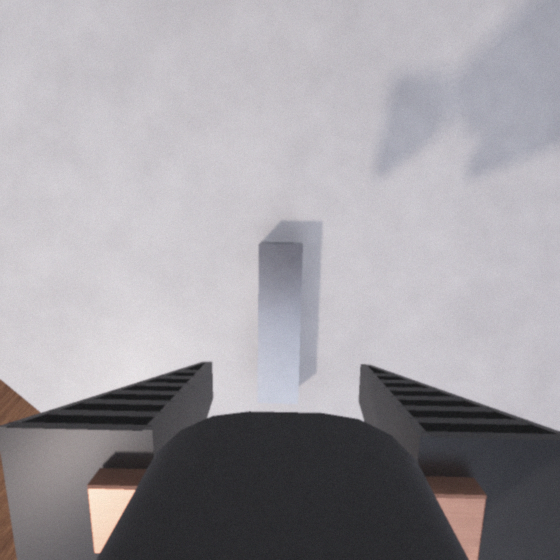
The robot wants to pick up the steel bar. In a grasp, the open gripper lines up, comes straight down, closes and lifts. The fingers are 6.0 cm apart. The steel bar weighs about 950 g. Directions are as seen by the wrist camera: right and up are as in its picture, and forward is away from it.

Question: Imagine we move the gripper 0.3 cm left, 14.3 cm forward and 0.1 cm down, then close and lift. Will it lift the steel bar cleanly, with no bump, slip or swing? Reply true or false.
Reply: true
